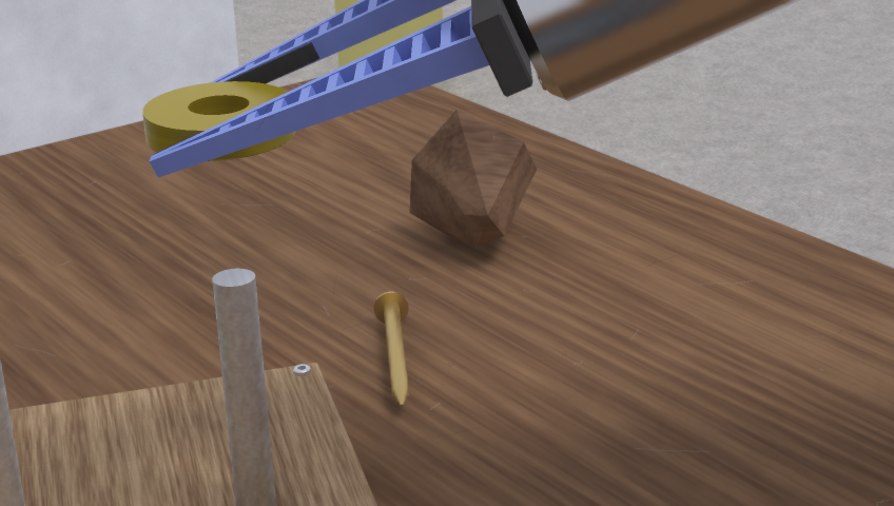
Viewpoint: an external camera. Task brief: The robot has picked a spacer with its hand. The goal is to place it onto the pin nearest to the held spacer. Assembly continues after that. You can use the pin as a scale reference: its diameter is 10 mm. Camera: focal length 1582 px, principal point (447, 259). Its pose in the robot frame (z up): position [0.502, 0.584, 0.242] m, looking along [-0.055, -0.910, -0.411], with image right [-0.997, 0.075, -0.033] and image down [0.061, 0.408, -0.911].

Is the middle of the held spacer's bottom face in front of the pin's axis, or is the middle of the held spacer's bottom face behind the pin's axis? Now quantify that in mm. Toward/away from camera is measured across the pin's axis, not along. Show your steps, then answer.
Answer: Bottom at (221, 134), pin at (233, 277)
Gap along the axis ≈ 35.2 mm
Pushed straight on, it lands at (235, 278)
Its miss has a component of 1.4 px toward the viewer
Scale that way ≈ 1.79 px/mm
Offset = 1.4 / 1.79 = 0.8 mm
=> in front, 0.8 mm
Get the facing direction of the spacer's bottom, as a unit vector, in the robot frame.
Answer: [0.00, 0.00, -1.00]
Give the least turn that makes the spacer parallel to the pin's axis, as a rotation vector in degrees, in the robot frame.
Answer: [0, 0, 0]
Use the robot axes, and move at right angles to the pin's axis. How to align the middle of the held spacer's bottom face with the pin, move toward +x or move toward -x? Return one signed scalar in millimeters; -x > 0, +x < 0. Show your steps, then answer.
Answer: Move to the right ≈ -0.4 mm, along [-1.00, -0.09, 0.00]
Move away from the viewer ≈ 0.8 mm, along [0.09, -1.00, 0.00]
x: -0.4 × -1.0 + 0.8 × 0.09 = 0.5 mm
=> -0.5
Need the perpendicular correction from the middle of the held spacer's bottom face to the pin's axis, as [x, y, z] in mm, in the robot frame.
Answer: [0.4, -0.8, 0.0]
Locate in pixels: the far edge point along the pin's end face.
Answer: (233, 268)
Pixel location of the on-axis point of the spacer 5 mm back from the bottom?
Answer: (219, 113)
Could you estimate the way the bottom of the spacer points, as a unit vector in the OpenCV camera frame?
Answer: [0.03, 0.91, 0.41]
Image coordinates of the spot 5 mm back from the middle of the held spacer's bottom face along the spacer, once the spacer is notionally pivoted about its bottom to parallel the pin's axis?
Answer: (219, 113)
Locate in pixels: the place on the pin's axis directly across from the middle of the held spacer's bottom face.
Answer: (219, 133)
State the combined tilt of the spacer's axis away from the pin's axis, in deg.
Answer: 0°
